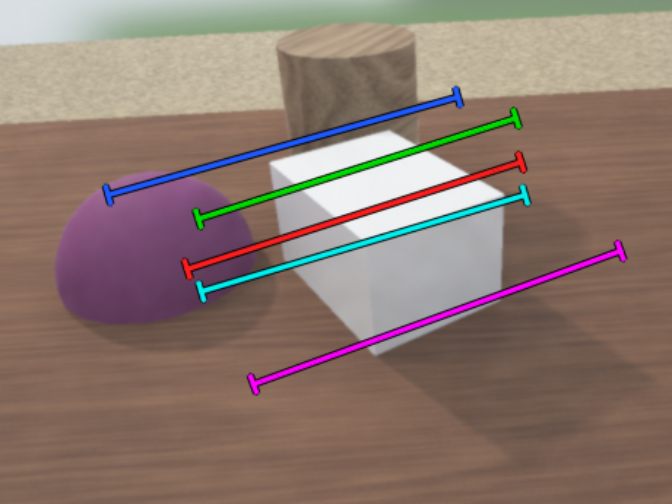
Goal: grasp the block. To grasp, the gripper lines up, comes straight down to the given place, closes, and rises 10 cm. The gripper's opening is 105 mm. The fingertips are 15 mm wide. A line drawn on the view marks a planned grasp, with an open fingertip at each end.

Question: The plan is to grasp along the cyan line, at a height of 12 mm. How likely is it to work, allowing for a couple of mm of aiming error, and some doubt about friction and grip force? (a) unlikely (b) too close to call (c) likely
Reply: c
